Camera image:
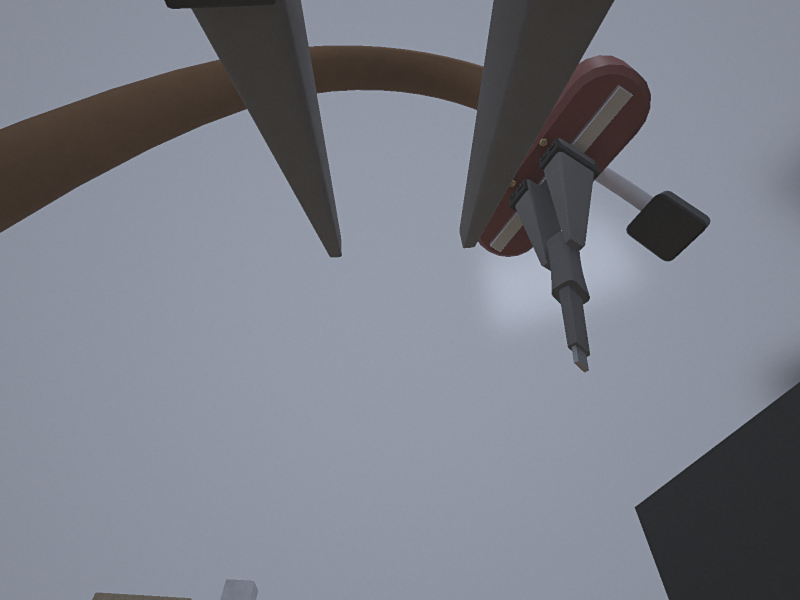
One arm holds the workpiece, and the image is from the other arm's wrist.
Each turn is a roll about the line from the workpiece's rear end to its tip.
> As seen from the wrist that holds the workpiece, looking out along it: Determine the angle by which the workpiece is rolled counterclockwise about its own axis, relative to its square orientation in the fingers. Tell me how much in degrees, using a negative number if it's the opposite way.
+14
